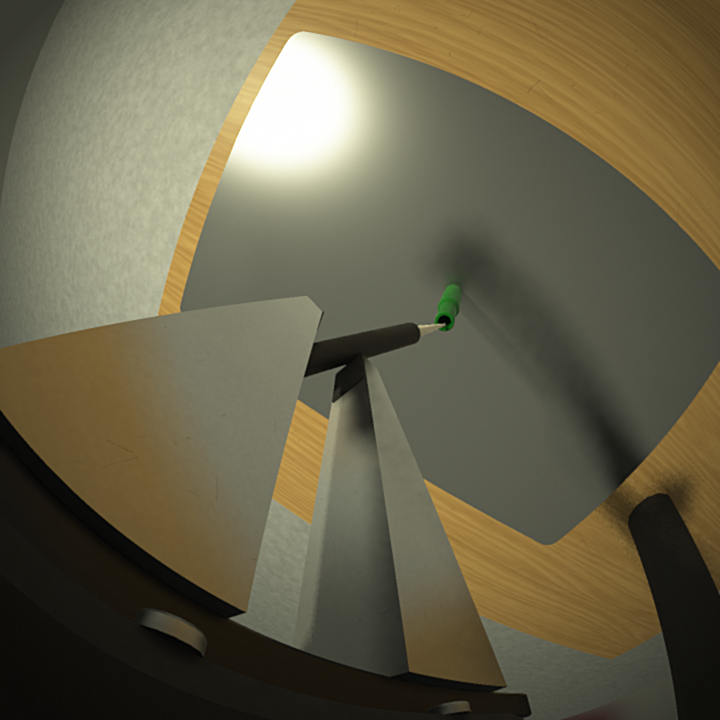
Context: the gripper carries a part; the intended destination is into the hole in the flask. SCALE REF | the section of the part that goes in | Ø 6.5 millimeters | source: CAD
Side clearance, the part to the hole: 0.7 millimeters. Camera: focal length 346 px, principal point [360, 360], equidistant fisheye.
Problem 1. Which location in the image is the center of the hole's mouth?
[444, 321]
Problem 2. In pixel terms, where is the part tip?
[444, 324]
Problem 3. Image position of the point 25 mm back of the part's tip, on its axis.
[422, 330]
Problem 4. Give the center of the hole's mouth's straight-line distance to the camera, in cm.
19.9 cm
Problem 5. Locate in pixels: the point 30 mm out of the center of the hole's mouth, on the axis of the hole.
[440, 335]
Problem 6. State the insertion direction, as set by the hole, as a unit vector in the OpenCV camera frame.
[0.30, -0.32, 0.90]
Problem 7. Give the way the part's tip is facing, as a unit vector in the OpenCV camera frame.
[0.65, -0.20, 0.73]
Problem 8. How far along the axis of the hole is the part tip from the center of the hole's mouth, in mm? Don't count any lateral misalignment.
Unclear when looking along the axis: roughly 0 to 12 mm. A side view would help.
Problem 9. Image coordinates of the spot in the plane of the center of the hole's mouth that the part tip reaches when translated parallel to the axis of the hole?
[444, 324]
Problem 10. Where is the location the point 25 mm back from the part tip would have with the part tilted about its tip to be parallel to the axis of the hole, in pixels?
[441, 335]
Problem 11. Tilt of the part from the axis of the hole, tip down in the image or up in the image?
down
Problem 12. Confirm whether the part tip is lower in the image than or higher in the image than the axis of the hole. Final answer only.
lower
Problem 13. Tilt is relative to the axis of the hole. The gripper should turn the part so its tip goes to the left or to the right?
So the tip goes to the left.
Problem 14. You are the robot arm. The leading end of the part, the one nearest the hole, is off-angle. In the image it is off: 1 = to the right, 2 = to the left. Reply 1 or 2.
1
